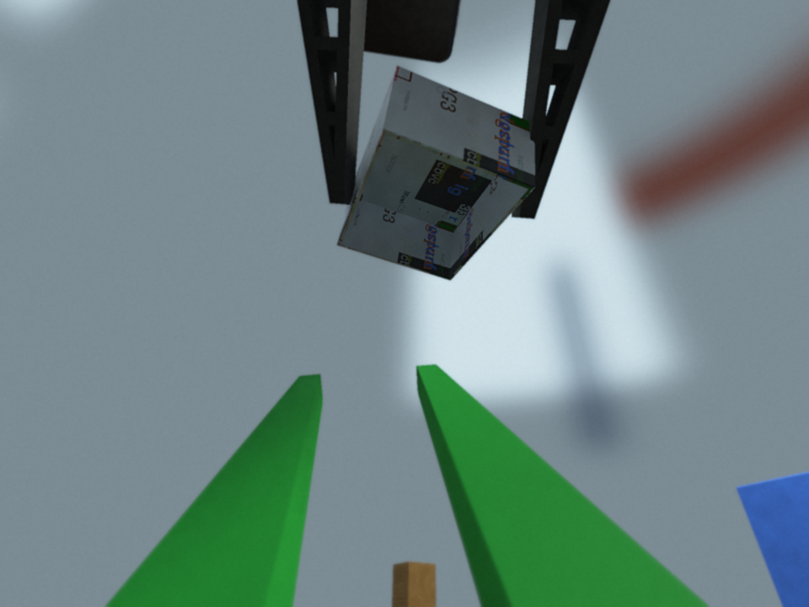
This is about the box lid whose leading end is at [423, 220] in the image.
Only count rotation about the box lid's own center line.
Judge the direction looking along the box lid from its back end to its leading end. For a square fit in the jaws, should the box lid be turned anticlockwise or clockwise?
clockwise
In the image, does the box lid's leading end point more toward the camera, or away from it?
toward
